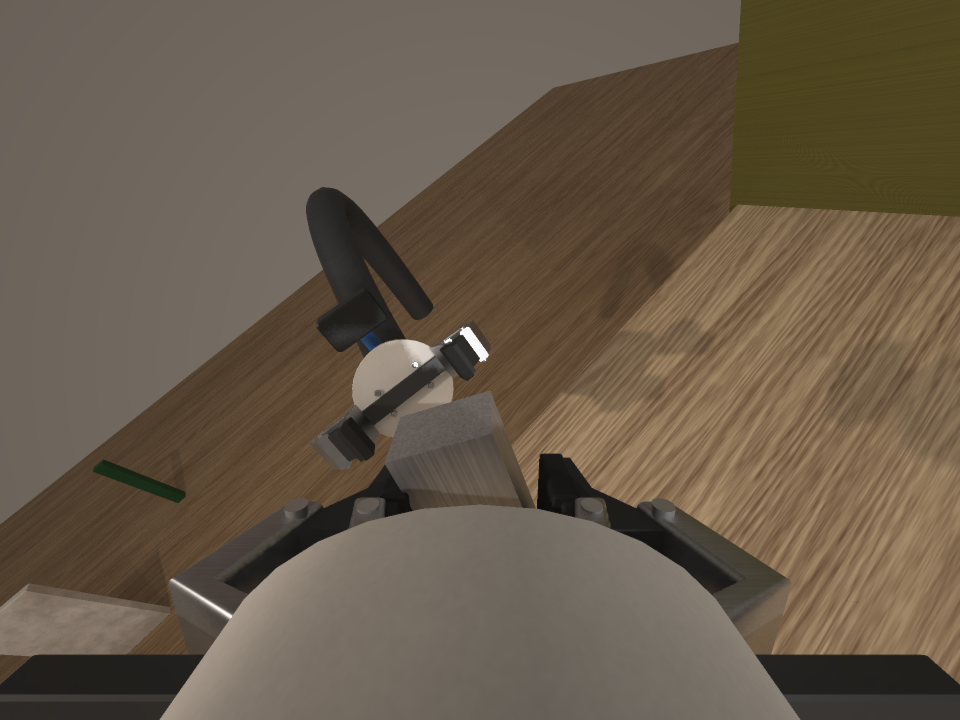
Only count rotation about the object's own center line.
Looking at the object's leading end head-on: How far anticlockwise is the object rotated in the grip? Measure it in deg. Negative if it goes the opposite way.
-19
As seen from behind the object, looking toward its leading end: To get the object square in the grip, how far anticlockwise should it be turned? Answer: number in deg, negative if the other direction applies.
-19
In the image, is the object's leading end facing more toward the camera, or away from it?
away
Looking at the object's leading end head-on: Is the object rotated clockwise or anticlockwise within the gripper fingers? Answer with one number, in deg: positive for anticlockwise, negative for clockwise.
-19
